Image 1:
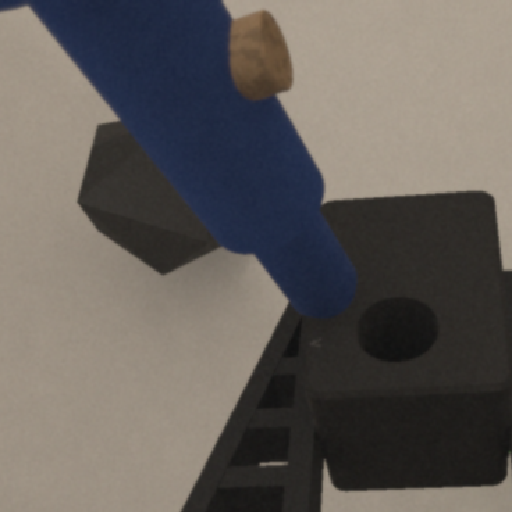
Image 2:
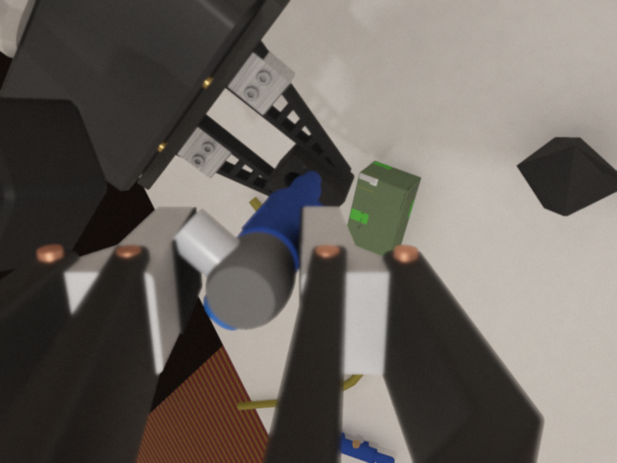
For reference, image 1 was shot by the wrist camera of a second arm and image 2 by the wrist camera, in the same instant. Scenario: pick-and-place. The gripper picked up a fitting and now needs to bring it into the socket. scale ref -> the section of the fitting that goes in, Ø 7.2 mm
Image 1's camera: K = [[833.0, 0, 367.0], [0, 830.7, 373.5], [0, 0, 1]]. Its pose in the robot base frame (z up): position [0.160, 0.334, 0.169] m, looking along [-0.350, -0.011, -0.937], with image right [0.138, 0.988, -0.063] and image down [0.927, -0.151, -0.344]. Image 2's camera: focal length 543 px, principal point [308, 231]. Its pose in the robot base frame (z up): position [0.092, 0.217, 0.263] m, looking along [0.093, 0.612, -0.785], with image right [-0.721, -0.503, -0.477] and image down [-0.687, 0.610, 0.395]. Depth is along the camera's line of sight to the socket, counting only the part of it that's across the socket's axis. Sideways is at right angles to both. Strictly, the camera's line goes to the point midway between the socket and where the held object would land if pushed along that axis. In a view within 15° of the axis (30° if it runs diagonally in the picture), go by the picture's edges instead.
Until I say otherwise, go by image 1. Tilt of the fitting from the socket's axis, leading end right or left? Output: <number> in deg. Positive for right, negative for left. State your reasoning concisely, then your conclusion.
Leading end at [329, 295]
30 mm back along its center line: [170, 61]
If it were straight, that would be at [272, 17]
The difference has a component of 107.7 px left
At about 13.97 px/mm, that's 107.7 / 13.97 = 7.7 mm
Its rear end leans asin(7.7 / 30) = 15° that way, so its leading end points right
=> 15

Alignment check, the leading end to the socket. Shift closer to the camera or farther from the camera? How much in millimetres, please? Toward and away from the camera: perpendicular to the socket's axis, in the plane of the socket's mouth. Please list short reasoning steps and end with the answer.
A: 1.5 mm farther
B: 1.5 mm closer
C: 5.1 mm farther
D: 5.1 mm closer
Image 1: leading end at [329, 295], socket at [397, 328]
Image 2: leading end at [312, 179], socket at [294, 181]
Let g be the gap along the axis, d the offset away from image 1's camera, and s the offset to the right in image 1
s ≈ -6.1 mm
In image 1 it looks 4.1 mm out along the axis: 0.63 g + 0.77 d + 0.05 s = 4.1
In image 2 it looks 5.6 mm across the axis (right is positive): 1.0 d - 0.09 s = 5.6
Solving: g = 0.8 mm, d = 5.1 mm
=> D

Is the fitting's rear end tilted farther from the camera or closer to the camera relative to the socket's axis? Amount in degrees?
Closer, 3 degrees
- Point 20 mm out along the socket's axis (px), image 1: [379, 168]
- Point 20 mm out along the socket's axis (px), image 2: [278, 209]
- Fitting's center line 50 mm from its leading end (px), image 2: [284, 225]
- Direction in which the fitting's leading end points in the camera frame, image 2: [0.17, -0.36, 0.92]
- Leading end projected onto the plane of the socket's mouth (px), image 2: [313, 177]
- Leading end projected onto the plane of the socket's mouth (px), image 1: [330, 300]
